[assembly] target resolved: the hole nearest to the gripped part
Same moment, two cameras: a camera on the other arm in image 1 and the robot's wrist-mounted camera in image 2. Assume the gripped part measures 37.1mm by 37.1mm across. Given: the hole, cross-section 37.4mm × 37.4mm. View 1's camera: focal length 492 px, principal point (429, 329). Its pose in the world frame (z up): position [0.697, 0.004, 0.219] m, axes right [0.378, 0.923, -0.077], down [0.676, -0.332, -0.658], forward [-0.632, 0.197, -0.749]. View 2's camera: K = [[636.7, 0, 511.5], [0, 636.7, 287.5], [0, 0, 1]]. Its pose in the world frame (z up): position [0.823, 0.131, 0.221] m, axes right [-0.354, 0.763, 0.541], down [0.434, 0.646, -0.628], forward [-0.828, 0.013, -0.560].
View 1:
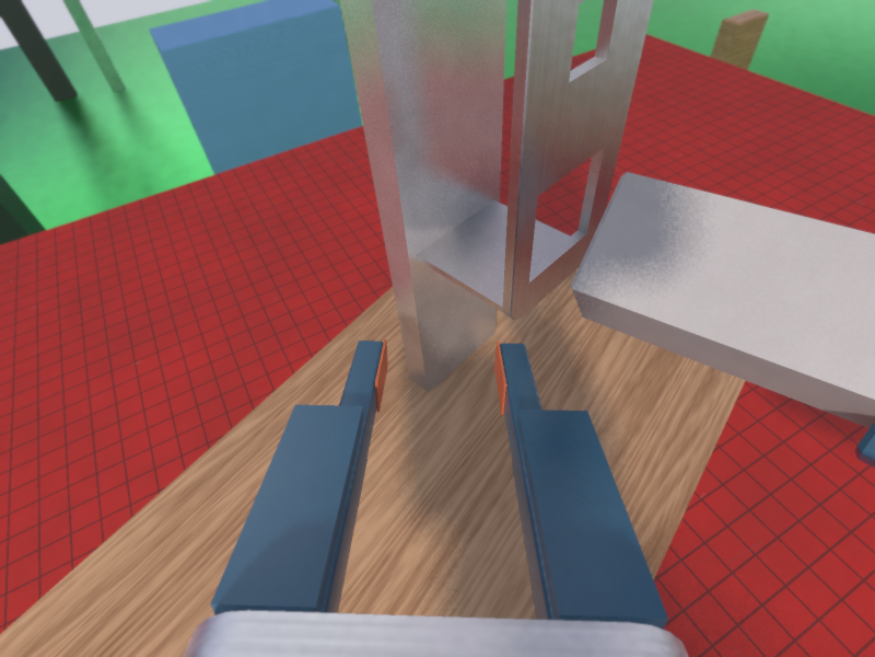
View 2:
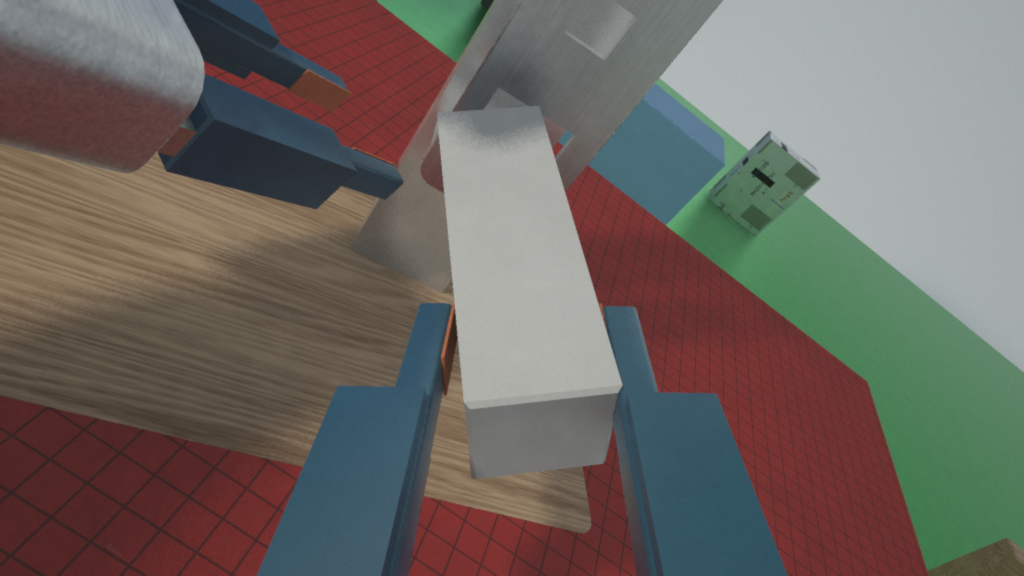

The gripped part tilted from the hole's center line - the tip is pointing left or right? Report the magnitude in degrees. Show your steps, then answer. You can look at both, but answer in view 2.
Tip at (489, 150)
50 mm back along its center line: (505, 238)
If it were straight, that would be at (479, 225)
The difference has a component of 26.6 px right
At about 3.06 px/mm, that's 26.6 / 3.06 = 8.7 mm
Its back end leans asin(8.7 / 50) = 10° that way, so its tip points left
So: 10 deg left

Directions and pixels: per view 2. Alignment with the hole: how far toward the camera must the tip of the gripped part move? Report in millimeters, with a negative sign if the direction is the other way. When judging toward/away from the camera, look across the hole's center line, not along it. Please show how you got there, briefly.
View 2: tip at (489, 150), hole at (512, 147)
View 1: tip at (598, 251), hole at (565, 217)
Let g be the gap along the axis, d the offset away from view 2's camera, and s the offset to the right in view 2
s ≈ -9.2 mm
In view 2 it looks 1.9 mm out along the axis: 0.47 g + 0.88 d + 0.03 s = 1.9
In view 1 it looks 14.3 mm out along the axis: 0.92 g + 0.37 d + 0.16 s = 14.3
Solving: g = 20.6 mm, d = -8.5 mm
So: -8.5

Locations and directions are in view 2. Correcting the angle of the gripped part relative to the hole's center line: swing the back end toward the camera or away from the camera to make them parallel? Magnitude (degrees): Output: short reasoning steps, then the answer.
Tip at (489, 150)
50 mm back along its center line: (505, 238)
If it were straight, that would be at (479, 225)
The difference has a component of 12.3 px away from the camera
At about 2.49 px/mm, that's 12.3 / 2.49 = 4.9 mm
Its back end leans asin(4.9 / 50) = 6° that way, so its tip points toward the camera
So: 6 deg toward

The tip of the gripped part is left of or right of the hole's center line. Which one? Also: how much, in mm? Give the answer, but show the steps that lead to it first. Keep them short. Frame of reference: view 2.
Tip at (489, 150), hole at (512, 147)
Gap along the axis ≈ 20.6 mm
Pushed straight in, it lands at (492, 126)
Its miss has a component of 22.3 px left
Scale that way ≈ 2.42 px/mm
Offset = 22.3 / 2.42 = 9.2 mm
So: 9.2 mm left

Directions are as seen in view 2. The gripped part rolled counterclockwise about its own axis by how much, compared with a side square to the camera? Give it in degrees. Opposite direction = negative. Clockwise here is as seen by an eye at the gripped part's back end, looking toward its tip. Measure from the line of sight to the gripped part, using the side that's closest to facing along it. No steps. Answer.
-7

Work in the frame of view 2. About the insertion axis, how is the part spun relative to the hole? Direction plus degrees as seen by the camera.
CCW 33°

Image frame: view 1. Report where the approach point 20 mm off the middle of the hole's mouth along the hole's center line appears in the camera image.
(615, 240)

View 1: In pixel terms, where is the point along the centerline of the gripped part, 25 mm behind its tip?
(679, 277)

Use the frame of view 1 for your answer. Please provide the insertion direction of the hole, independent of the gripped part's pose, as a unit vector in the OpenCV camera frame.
[-0.70, -0.50, 0.51]

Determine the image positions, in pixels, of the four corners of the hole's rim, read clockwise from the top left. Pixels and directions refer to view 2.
(498, 87), (575, 135), (525, 200), (451, 158)

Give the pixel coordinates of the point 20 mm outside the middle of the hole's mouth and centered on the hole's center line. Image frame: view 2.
(511, 171)

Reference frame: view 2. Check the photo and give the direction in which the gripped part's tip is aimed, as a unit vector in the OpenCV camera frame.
[-0.13, -0.73, 0.67]

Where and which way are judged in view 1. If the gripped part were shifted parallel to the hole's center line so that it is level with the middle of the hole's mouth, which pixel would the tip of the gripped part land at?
(545, 225)

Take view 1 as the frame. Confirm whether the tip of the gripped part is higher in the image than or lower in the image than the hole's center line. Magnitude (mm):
5.3 mm lower

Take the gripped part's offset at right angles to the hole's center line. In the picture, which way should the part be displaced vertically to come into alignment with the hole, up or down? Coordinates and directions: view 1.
Up
